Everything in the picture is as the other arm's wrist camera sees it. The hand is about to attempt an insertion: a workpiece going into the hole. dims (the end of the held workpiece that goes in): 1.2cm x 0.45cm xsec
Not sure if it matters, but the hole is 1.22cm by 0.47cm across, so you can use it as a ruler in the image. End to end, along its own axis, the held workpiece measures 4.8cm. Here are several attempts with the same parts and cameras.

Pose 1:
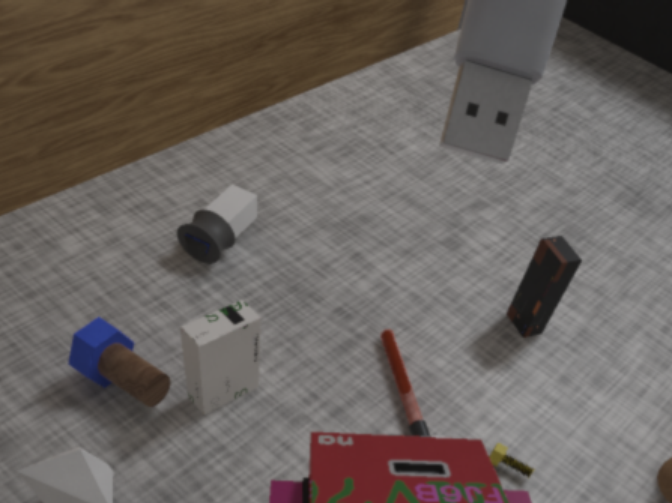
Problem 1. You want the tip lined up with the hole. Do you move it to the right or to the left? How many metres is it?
0.000 m
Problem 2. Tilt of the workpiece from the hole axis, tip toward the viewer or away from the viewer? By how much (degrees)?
13° toward
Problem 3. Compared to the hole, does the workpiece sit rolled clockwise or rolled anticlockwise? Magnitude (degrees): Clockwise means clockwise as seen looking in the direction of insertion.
1° clockwise
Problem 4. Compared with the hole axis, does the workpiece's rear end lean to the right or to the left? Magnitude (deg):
7° right
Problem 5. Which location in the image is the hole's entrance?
(419, 468)

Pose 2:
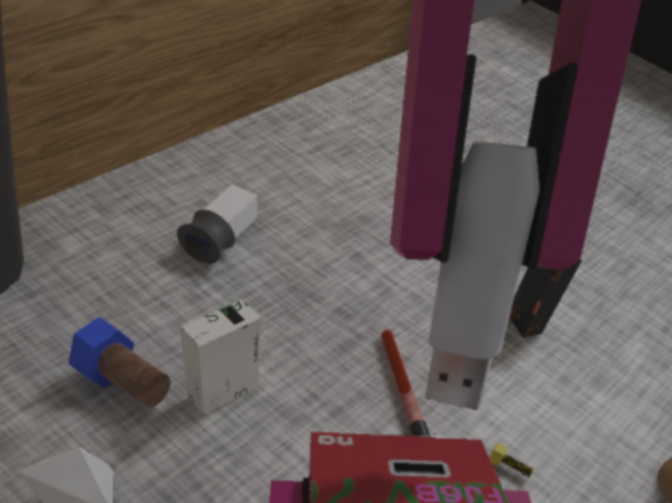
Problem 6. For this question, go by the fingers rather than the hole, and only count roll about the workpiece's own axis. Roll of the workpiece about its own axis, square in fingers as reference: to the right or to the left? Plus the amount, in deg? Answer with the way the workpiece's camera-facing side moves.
26° left
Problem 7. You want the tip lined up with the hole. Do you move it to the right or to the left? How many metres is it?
0.005 m left
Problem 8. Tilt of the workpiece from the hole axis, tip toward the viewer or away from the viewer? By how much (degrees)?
0°
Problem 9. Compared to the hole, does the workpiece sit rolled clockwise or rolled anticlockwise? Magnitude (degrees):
26° clockwise
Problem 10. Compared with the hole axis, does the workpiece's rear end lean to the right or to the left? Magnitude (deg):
0°
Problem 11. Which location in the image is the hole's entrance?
(419, 468)

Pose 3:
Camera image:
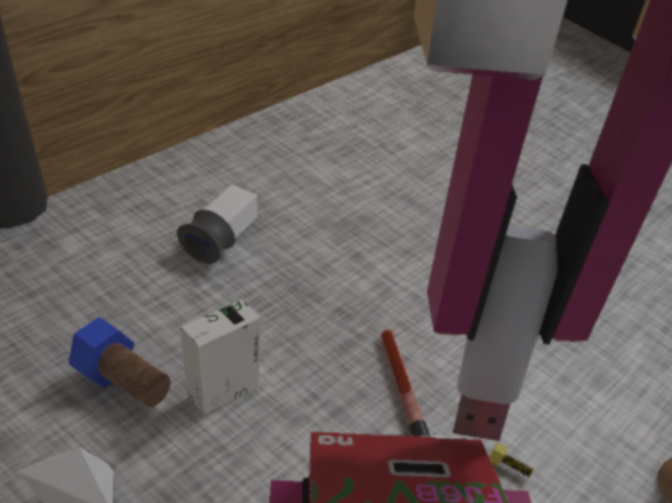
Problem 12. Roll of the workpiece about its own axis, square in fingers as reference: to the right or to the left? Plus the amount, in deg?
13° left
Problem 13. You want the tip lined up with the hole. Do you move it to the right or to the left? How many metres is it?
0.012 m left
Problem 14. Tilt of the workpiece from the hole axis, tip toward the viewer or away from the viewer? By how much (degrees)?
6° away
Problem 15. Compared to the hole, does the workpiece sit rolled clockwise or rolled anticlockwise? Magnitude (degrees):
14° clockwise
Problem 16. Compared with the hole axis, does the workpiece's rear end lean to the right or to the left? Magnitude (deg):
1° right
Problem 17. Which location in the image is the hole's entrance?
(419, 468)

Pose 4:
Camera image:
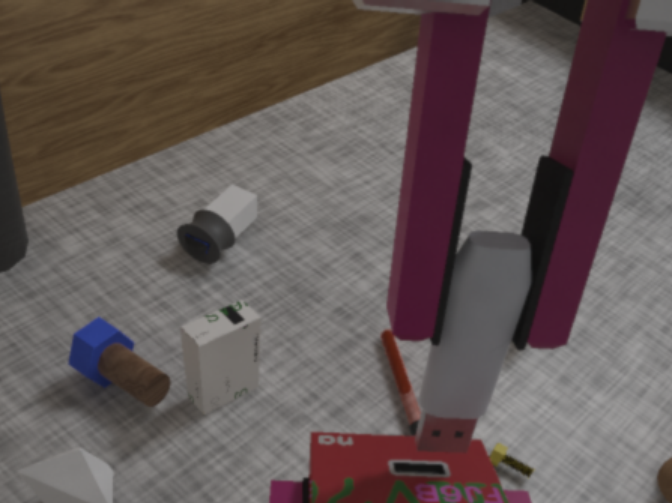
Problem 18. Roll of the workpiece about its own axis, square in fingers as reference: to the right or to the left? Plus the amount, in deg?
2° right
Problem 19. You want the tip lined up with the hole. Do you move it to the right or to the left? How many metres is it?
0.004 m left
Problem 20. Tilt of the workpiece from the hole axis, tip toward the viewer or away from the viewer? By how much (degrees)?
11° away
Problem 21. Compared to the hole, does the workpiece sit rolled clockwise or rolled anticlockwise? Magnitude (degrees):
2° anticlockwise
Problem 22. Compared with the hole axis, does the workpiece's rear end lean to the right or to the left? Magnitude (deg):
4° right
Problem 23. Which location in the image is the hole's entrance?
(419, 468)

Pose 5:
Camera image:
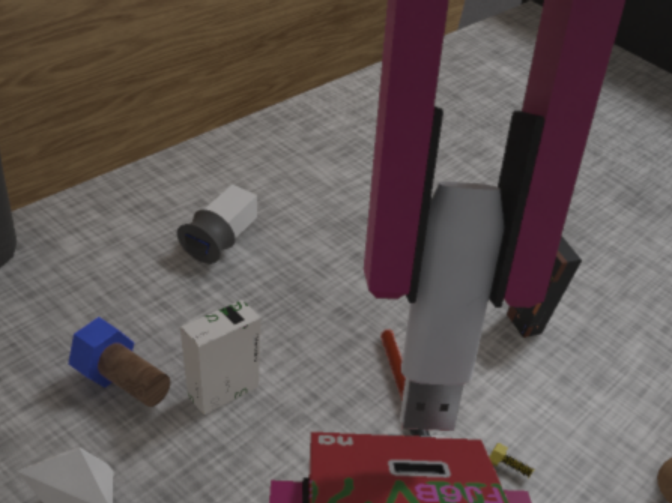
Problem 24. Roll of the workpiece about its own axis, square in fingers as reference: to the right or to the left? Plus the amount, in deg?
0°
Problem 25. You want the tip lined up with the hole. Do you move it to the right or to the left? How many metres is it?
0.000 m
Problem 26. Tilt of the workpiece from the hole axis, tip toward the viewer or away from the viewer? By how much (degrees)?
0°
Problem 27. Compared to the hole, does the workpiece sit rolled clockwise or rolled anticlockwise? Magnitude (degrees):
0°
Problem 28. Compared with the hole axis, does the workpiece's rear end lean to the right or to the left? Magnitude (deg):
0°
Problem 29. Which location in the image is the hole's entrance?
(419, 468)

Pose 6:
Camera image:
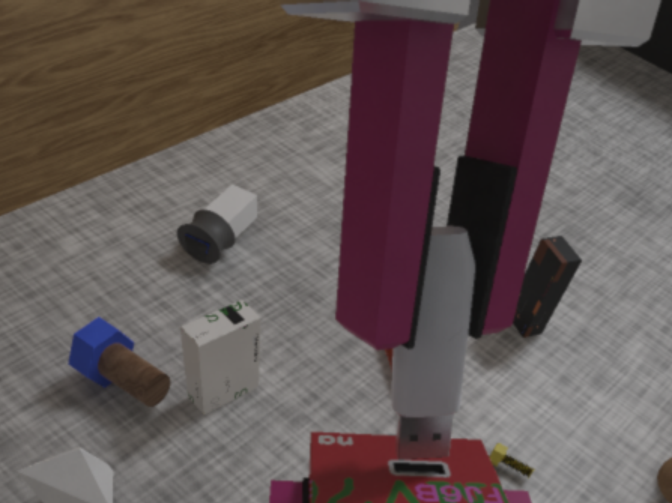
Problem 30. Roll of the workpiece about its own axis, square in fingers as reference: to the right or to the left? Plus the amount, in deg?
25° left
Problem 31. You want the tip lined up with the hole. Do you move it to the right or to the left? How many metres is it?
0.000 m
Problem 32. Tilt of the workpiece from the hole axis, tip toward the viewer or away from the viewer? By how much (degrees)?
1° away
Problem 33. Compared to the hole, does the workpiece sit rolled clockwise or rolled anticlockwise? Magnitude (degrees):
2° anticlockwise
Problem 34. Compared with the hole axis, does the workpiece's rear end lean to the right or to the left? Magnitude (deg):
5° left
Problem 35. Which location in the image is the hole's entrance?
(419, 468)

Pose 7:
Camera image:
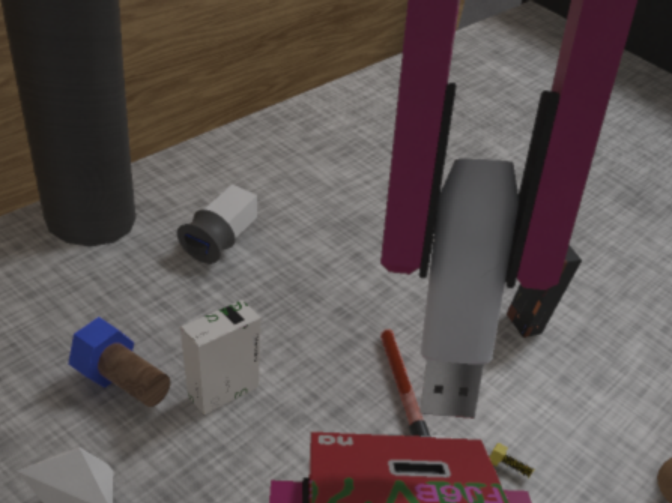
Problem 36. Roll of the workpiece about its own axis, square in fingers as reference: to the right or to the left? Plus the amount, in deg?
0°
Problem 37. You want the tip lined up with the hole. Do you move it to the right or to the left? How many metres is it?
0.004 m left
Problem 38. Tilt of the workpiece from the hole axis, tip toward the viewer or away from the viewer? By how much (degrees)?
10° toward
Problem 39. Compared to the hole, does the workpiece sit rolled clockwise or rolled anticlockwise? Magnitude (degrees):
11° clockwise
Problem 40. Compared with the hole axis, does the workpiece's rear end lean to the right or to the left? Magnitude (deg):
3° left
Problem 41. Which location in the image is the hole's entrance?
(419, 468)

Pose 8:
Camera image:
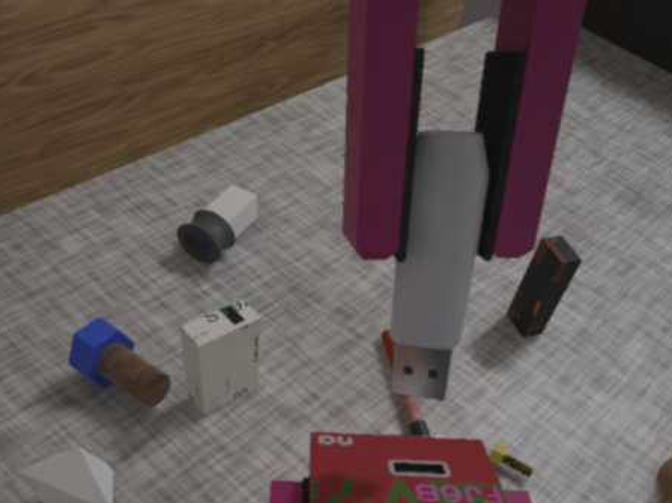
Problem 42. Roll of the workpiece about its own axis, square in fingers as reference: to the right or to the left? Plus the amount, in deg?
25° left
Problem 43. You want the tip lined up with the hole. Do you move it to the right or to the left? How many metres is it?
0.003 m right
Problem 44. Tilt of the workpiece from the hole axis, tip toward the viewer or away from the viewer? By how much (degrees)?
1° away
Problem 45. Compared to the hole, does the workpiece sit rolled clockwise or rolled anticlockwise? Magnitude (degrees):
18° clockwise
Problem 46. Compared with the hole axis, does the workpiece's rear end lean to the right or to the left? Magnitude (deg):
2° left
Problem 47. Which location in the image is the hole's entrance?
(419, 468)
